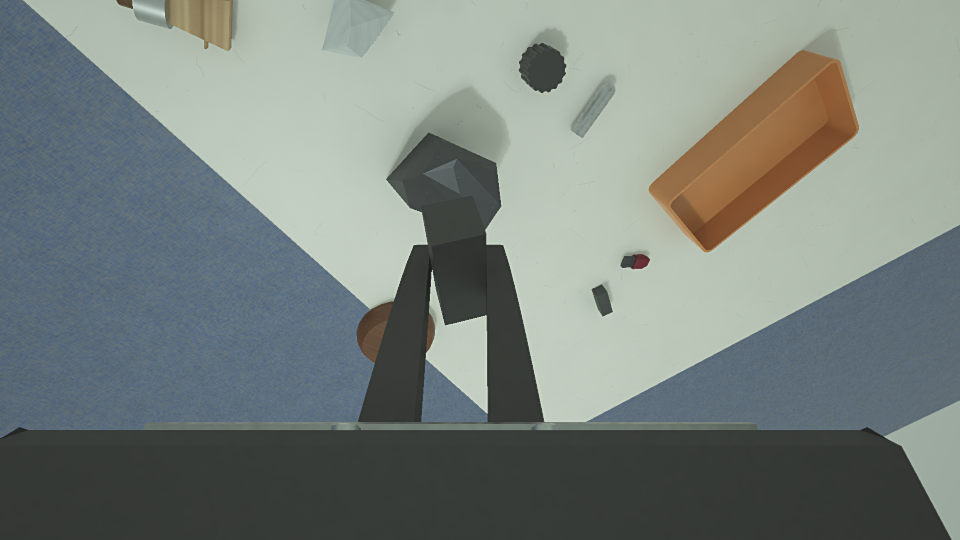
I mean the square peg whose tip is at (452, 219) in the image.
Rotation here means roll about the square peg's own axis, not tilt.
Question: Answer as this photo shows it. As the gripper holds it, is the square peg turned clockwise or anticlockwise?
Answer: anticlockwise
